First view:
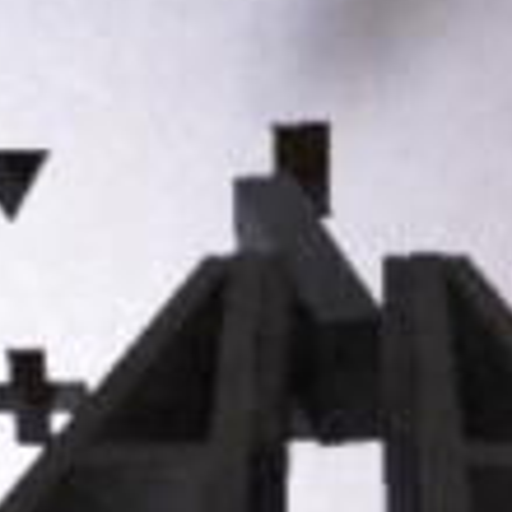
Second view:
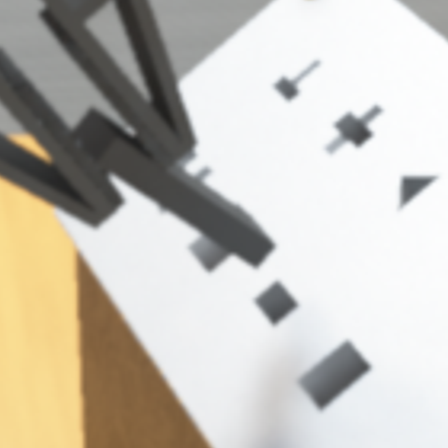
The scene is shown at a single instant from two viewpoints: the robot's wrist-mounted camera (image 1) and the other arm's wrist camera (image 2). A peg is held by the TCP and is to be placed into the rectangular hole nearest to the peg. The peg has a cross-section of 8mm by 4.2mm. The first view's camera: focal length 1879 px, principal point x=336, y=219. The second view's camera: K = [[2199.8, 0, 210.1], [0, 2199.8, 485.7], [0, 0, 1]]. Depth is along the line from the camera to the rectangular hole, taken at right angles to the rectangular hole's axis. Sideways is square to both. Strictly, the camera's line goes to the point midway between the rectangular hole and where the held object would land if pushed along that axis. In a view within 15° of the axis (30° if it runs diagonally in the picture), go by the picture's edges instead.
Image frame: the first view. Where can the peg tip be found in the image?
x=261, y=226
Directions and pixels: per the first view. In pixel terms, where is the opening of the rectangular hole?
x=301, y=171
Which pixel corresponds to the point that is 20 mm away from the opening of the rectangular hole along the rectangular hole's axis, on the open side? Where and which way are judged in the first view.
x=296, y=301
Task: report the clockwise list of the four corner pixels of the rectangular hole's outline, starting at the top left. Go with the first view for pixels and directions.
x=270, y=122, x=330, y=121, x=331, y=218, x=274, y=219
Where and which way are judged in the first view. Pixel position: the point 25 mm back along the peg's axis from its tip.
x=336, y=354
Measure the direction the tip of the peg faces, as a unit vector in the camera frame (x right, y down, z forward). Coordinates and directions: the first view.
[-0.22, -0.30, 0.93]
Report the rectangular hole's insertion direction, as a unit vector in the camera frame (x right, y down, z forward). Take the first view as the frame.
[0.00, -0.46, 0.89]
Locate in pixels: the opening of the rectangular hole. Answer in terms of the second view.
x=275, y=302
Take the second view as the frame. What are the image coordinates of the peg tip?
x=254, y=242
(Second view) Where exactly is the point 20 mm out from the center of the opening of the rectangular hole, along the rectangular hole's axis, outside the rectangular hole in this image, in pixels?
x=188, y=198
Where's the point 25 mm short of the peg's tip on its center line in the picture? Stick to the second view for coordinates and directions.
x=118, y=151
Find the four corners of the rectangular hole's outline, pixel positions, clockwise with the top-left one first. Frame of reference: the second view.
x=251, y=300, x=278, y=277, x=300, y=305, x=273, y=328
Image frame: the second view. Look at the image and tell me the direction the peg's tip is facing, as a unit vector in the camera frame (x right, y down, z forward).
[0.65, 0.35, 0.67]
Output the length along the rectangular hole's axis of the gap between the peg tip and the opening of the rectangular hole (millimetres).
9 mm
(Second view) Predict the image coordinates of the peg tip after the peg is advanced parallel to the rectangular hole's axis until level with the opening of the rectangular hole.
x=292, y=288
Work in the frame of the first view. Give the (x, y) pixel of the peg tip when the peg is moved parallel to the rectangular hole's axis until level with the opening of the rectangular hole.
x=265, y=172
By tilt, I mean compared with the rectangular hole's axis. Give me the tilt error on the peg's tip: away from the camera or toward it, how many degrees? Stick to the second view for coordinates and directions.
Away from the camera, 9.1°
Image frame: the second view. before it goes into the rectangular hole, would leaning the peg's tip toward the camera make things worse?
no
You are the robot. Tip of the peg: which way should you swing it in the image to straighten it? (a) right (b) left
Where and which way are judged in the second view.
b
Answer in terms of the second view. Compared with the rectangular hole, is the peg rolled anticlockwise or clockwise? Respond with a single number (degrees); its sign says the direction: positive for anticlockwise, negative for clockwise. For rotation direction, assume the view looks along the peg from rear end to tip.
-0.9
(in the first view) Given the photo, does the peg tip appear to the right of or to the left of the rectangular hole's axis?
left
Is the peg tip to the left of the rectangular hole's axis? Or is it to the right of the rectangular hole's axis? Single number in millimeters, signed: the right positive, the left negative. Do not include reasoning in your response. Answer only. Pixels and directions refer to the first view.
-3
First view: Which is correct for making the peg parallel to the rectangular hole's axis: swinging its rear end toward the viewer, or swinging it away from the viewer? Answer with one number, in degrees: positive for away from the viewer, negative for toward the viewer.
10.1
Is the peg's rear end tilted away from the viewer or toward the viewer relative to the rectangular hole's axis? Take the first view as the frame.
toward
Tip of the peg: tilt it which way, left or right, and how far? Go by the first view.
12.0° to the right
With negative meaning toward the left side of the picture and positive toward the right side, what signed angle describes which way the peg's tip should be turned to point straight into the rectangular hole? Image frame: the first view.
+12.0°
